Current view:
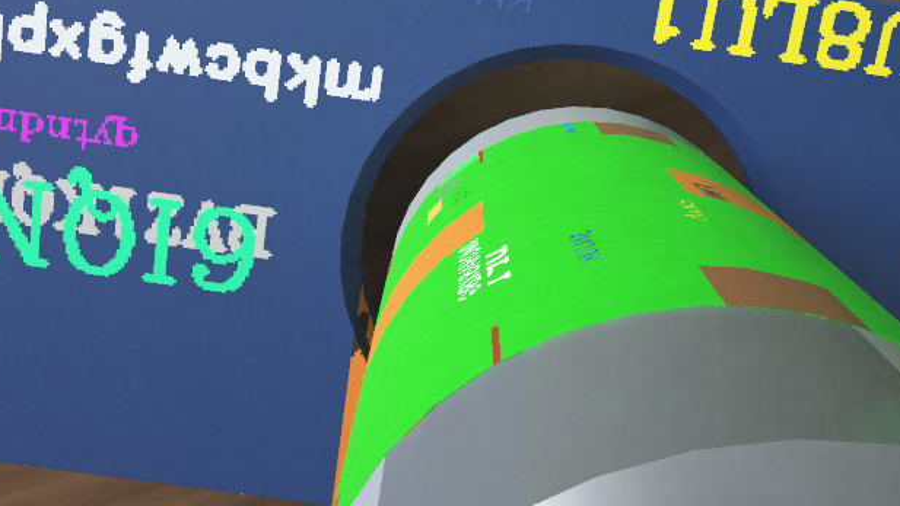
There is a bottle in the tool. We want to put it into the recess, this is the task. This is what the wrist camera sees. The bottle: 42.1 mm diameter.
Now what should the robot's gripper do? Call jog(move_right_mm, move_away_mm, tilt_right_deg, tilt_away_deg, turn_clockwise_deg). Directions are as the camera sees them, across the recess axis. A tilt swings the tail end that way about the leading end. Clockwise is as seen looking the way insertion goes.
jog(-0.6, -1.8, 0, 1, 0)

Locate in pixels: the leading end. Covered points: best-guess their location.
(572, 282)

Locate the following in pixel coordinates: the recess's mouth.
(562, 265)

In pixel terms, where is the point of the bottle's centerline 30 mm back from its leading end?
(620, 430)

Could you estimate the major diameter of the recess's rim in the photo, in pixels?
411 px

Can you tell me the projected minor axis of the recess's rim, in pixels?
387 px

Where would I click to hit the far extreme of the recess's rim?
(615, 444)

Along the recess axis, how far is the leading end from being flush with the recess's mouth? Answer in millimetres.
1.4 mm

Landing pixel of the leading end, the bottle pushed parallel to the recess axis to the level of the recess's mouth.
(571, 277)

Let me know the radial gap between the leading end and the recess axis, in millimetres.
1.9 mm
